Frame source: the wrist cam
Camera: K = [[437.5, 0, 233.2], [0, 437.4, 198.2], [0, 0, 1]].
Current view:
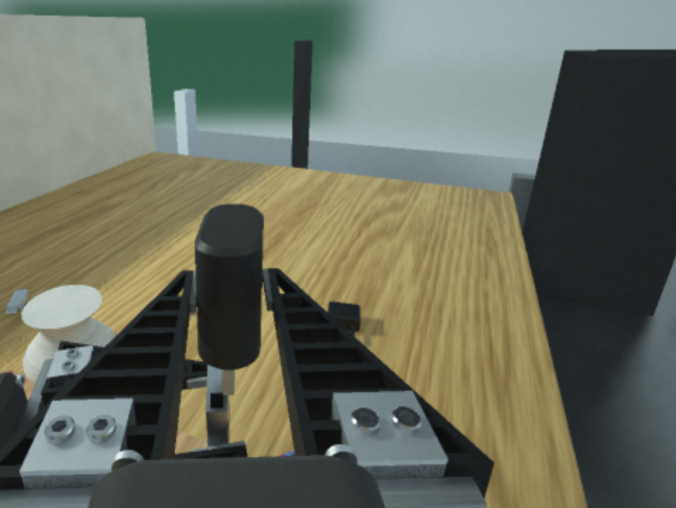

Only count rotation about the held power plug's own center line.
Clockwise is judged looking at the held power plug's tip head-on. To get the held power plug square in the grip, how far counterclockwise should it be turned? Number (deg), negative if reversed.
-5
